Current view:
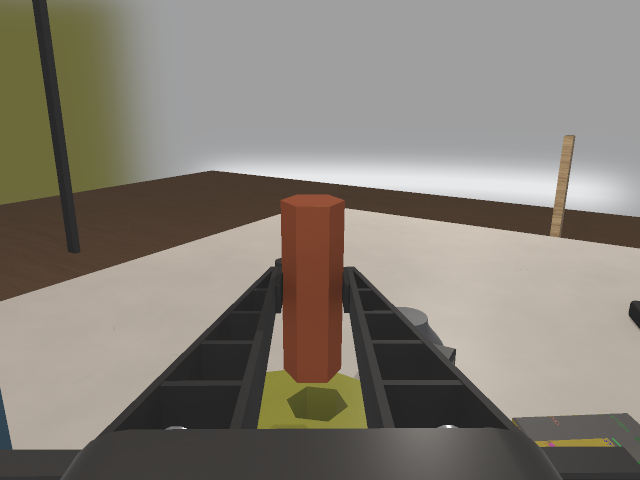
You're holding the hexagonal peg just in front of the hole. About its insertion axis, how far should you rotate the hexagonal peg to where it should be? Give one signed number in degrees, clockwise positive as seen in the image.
+11°
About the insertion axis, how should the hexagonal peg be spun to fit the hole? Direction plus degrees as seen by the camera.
CW 11°
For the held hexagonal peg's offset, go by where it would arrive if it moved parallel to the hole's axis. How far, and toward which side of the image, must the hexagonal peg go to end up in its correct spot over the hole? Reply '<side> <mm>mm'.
right 2mm
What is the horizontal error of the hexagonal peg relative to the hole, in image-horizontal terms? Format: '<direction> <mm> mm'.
left 2 mm
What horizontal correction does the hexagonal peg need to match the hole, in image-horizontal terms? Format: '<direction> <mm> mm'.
right 2 mm
